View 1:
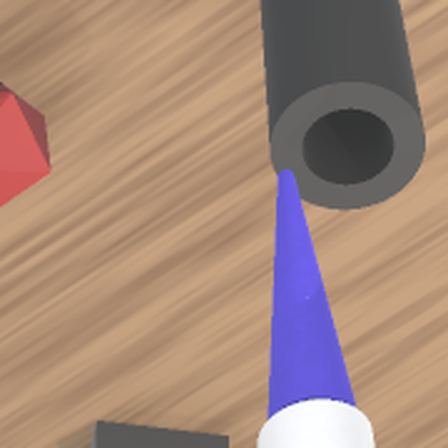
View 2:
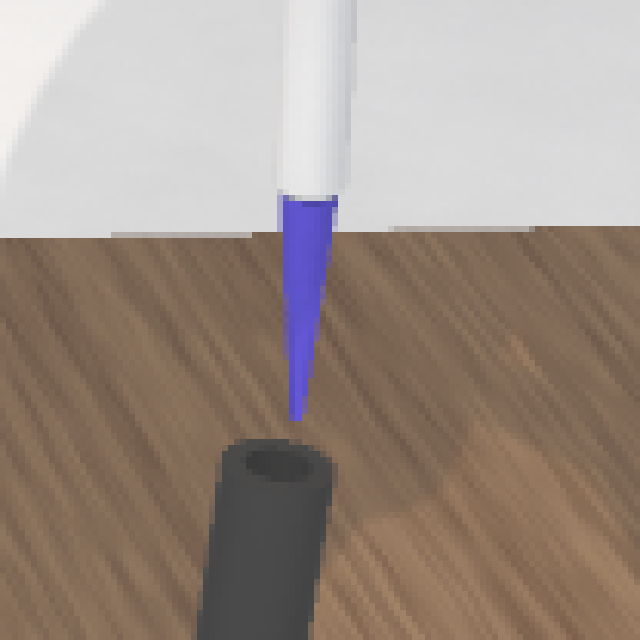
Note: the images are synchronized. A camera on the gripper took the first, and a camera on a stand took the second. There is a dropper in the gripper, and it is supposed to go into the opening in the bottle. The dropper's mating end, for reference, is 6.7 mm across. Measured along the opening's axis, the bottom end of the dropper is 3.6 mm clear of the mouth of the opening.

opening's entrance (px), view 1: x=348, y=147
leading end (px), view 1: x=285, y=175
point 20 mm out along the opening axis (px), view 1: x=367, y=292
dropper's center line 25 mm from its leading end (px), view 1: x=310, y=392
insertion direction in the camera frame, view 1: [-0.17, -0.56, 0.81]
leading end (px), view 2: x=296, y=418
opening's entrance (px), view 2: x=278, y=465
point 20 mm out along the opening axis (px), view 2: x=301, y=309
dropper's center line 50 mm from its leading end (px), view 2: x=319, y=12
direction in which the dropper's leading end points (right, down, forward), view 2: [-0.01, 0.84, 0.54]
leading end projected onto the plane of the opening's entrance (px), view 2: x=292, y=446
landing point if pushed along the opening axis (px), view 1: x=283, y=151
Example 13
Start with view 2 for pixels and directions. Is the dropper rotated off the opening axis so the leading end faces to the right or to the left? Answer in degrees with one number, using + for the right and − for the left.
+5
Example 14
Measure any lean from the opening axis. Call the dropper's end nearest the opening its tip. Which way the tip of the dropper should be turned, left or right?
It should be turned to the left.
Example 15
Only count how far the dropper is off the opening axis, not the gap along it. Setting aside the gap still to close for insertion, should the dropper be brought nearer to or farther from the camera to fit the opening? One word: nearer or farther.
nearer
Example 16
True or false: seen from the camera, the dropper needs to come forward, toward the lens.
True
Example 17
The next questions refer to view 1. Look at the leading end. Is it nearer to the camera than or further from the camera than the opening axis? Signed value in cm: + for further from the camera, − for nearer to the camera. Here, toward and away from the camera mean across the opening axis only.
0.0
